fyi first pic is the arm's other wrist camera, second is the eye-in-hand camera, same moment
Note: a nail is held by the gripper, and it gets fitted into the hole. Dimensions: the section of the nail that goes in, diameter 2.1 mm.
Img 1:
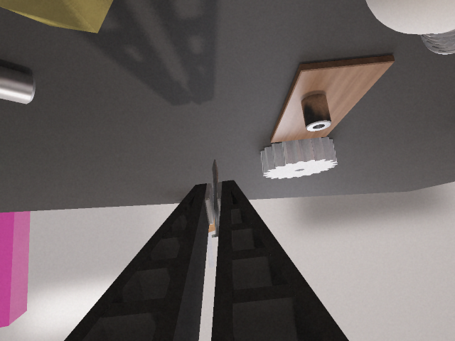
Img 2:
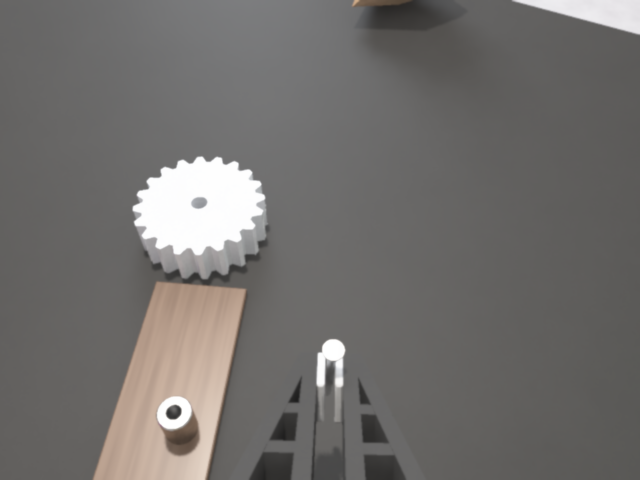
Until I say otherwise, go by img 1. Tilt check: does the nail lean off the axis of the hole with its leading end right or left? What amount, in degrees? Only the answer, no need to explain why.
2° right

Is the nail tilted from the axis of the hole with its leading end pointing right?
yes

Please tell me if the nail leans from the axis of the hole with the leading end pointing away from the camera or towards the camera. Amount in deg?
5° away

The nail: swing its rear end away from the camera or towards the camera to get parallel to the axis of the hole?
away
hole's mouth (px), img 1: [318, 126]
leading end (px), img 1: [214, 159]
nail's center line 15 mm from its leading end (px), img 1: [216, 197]
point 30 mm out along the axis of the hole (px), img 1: [334, 206]
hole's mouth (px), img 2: [173, 412]
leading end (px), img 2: [326, 395]
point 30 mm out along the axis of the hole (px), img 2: [148, 359]
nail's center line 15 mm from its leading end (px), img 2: [329, 374]
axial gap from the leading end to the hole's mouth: 7 mm
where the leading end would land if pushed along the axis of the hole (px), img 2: [326, 406]
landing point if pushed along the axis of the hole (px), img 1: [212, 143]

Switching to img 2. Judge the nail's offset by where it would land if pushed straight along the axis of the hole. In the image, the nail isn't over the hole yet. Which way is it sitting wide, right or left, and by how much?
Right, 39 mm
